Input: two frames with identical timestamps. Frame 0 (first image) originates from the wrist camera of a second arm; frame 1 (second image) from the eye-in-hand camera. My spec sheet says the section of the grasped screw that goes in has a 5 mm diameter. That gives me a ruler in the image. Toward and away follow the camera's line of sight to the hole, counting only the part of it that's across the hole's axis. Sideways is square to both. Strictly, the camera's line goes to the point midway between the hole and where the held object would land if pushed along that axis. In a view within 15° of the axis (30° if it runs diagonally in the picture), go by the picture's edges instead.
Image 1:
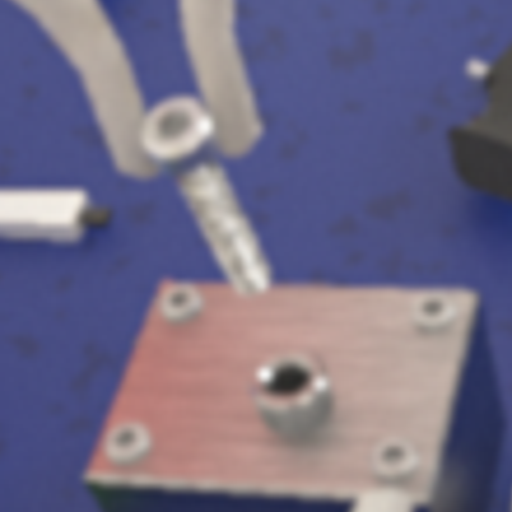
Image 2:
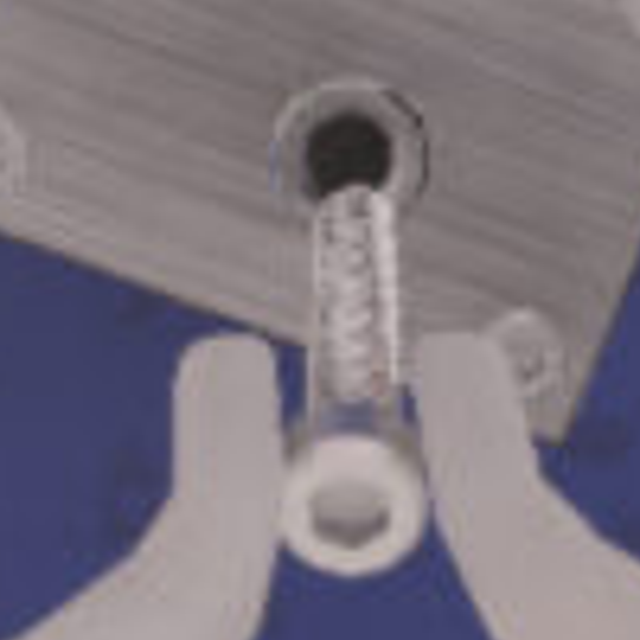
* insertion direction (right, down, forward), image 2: [0.01, -0.19, 0.98]
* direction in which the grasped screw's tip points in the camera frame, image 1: [0.07, 0.42, 0.90]
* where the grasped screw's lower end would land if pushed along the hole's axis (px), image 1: x=287, y=378
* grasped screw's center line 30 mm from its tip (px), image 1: x=184, y=144
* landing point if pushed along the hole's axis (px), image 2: x=349, y=165
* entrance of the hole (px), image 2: x=349, y=160
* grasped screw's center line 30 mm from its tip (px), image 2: x=350, y=472

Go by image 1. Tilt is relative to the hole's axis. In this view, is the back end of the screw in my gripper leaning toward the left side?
Yes

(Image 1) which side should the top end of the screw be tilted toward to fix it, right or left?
right
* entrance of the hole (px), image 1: x=286, y=376
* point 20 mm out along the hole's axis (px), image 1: x=251, y=275
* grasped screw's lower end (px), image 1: x=251, y=279
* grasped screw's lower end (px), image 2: x=358, y=224

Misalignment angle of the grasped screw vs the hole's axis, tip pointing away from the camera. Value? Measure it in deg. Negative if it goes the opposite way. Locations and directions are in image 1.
13
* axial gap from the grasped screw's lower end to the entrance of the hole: 19.7 mm
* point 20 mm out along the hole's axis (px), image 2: x=359, y=218
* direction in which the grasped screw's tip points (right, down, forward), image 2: [0.05, -0.41, 0.91]
